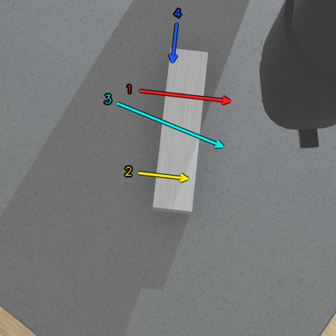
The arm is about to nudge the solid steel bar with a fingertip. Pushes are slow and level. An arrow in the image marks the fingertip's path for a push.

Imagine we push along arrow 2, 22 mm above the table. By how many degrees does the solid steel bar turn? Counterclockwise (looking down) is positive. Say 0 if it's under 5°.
21

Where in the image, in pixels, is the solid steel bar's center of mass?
(180, 130)

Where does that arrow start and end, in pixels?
From (139, 173) to (187, 178)
